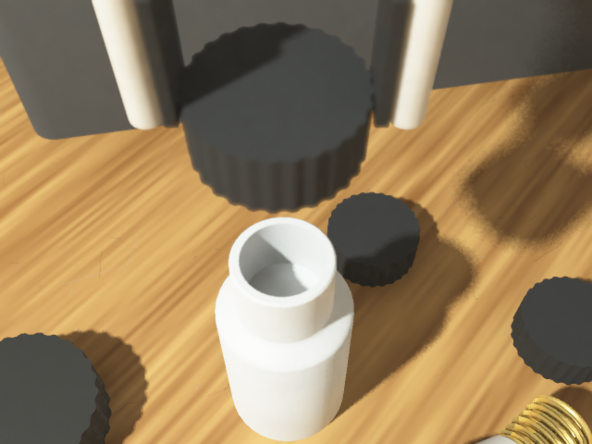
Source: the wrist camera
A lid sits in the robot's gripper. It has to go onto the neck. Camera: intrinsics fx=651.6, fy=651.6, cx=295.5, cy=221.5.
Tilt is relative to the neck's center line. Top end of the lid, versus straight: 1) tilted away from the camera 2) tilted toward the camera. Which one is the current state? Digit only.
2
